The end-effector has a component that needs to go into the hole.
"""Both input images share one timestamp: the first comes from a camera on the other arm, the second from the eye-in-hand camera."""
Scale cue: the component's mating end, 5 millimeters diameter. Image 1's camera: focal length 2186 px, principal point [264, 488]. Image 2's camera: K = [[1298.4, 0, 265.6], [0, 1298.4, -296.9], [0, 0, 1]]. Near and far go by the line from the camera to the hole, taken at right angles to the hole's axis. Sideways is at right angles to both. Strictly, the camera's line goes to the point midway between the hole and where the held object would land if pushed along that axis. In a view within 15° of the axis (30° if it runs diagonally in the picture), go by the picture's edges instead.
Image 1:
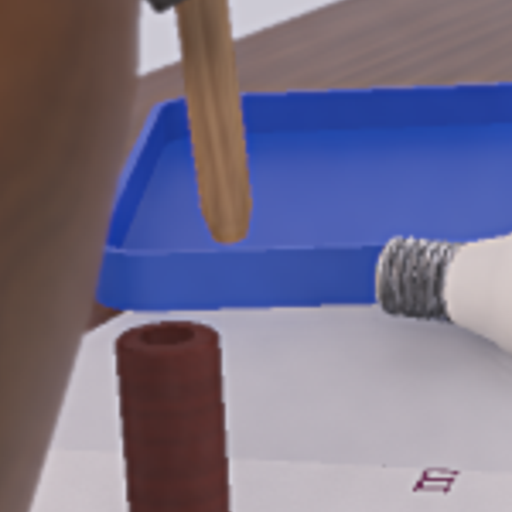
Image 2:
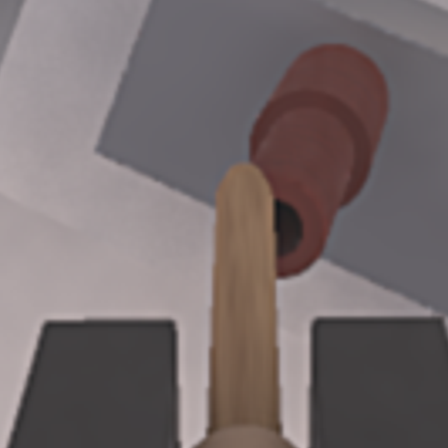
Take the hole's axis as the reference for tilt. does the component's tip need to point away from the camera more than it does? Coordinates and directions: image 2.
yes
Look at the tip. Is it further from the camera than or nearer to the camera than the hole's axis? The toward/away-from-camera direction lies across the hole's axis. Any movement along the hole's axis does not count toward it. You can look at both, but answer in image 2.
nearer
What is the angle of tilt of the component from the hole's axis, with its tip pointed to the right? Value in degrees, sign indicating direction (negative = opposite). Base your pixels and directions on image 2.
-14
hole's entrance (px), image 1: [166, 335]
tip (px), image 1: [230, 234]
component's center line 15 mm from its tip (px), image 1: [212, 95]
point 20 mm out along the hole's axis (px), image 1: [152, 133]
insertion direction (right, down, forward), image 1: [0.05, 0.93, 0.37]
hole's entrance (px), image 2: [274, 228]
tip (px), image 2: [244, 181]
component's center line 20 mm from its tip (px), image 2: [244, 309]
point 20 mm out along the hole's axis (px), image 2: [231, 321]
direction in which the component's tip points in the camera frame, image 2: [-0.02, -0.13, 0.99]
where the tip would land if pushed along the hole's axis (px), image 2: [262, 149]
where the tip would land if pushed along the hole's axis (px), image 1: [235, 320]
